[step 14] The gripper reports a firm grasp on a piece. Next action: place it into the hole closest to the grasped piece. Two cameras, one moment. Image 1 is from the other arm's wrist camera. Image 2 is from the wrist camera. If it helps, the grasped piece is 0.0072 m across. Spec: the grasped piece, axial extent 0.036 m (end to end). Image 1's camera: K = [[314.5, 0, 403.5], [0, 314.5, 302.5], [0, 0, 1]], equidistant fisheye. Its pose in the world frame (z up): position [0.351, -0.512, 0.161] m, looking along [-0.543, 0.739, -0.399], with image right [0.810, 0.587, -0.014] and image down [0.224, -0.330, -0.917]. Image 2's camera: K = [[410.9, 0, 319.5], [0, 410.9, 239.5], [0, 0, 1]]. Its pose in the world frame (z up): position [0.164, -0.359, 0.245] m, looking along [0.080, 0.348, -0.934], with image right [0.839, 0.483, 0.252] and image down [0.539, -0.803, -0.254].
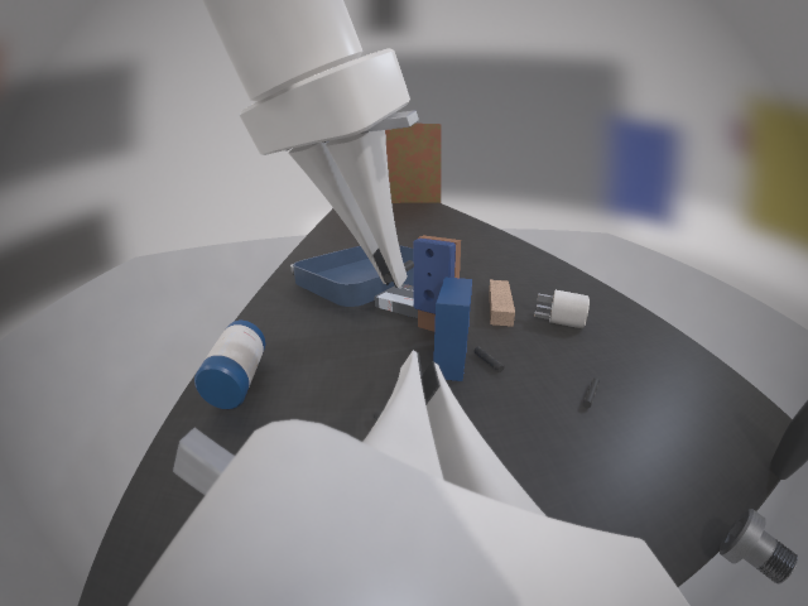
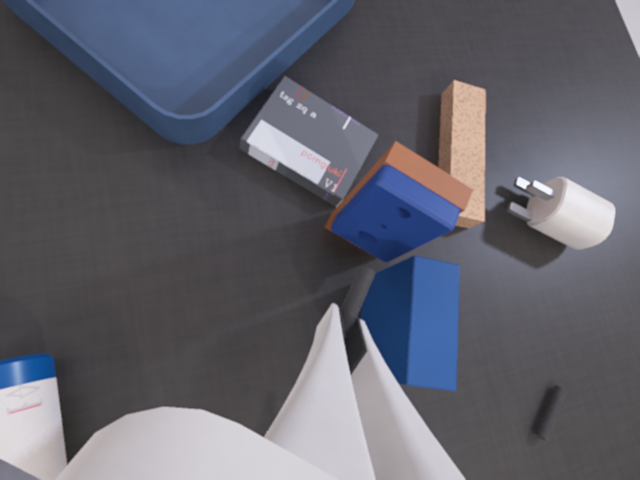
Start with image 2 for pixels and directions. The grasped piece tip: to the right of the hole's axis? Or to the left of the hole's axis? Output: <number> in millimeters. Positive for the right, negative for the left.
-3
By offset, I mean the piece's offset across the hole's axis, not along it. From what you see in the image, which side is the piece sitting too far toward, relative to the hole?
The left
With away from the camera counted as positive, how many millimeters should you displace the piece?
-3 mm
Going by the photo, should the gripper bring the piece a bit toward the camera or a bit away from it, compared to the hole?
A bit toward the camera, 3 mm.
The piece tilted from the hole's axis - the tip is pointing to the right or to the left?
left
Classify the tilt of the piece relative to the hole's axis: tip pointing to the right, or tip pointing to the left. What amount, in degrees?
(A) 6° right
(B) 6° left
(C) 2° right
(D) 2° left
D
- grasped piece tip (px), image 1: x=410, y=264
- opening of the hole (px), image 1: x=429, y=253
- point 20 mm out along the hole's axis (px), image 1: x=418, y=258
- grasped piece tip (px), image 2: x=367, y=269
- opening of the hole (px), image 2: x=401, y=212
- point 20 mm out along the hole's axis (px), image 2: x=383, y=250
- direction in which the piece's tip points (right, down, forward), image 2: [0.42, -0.86, 0.28]
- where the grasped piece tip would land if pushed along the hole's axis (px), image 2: x=394, y=212
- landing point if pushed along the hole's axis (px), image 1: x=427, y=256
